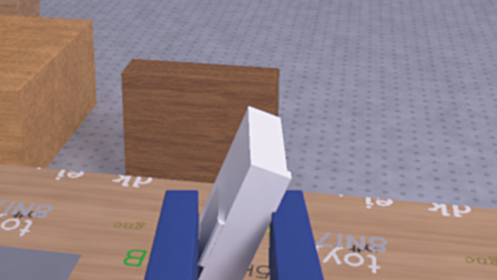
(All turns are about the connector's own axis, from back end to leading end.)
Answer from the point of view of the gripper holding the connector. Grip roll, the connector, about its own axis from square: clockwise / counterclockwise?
clockwise
